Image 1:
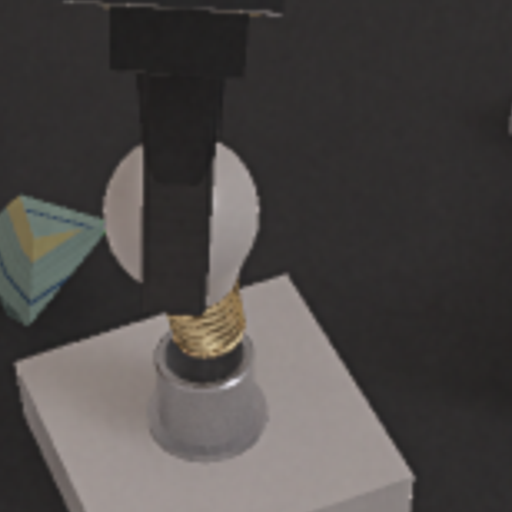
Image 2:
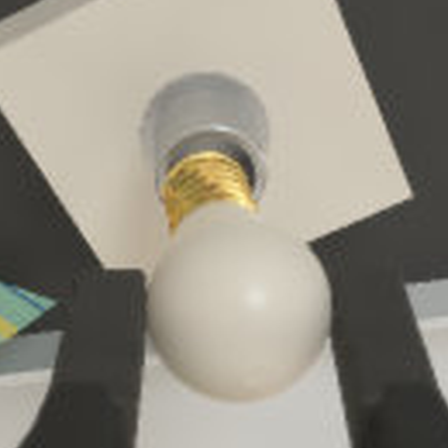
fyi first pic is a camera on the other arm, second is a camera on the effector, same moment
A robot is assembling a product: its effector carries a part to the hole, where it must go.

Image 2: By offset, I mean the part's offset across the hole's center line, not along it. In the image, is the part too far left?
Yes
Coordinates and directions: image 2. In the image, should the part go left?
No
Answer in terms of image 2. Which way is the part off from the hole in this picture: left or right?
left
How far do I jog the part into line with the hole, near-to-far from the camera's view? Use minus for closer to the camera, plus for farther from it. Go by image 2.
+1.1 mm
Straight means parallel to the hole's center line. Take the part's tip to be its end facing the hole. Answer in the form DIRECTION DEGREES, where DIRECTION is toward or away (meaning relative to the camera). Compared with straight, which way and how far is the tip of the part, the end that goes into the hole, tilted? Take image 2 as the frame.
toward 8
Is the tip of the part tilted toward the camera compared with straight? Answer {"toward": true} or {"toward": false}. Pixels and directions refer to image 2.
{"toward": true}
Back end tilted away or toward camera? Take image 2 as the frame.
away
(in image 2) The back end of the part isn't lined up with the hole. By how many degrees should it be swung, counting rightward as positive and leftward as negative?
-5°
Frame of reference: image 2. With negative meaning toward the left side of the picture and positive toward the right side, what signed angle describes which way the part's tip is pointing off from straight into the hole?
-5°
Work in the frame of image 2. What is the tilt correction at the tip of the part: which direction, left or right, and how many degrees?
Right, 5°
